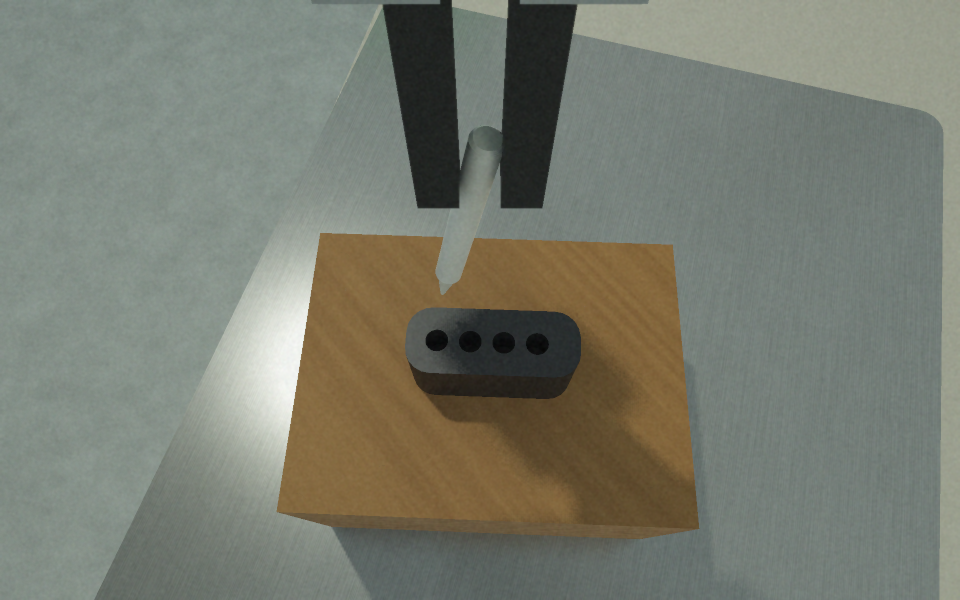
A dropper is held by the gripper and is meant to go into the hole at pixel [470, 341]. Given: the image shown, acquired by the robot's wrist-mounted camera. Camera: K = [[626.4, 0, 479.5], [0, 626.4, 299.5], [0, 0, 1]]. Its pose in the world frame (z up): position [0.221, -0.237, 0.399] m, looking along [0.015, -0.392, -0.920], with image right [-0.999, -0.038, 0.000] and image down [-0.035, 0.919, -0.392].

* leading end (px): [442, 293]
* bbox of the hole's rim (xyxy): [458, 330, 481, 352]
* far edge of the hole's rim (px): [469, 330]
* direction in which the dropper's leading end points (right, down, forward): [-0.17, 0.39, 0.91]
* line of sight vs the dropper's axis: 24°
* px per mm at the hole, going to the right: 2.4
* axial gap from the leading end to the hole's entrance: 17 mm
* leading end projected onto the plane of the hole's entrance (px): [444, 309]
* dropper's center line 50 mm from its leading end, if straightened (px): [433, 230]
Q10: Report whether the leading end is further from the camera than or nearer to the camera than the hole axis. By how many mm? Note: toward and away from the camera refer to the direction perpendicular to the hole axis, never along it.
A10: further, 15 mm
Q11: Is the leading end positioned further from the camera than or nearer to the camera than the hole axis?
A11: further
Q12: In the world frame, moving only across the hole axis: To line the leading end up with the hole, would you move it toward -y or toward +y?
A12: +y
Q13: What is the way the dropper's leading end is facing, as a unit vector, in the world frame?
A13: [0.17, 0.01, -0.99]
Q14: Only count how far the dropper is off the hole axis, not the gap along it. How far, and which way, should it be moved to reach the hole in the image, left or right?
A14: 9 mm right
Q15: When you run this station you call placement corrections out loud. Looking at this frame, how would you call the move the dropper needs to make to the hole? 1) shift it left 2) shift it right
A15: 2
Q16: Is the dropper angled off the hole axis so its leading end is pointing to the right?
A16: no
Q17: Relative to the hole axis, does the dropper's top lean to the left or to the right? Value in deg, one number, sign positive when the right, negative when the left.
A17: 10
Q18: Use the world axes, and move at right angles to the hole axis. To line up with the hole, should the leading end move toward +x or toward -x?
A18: -x
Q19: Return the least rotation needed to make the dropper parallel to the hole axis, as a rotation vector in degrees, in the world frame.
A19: [0, 10, 0]
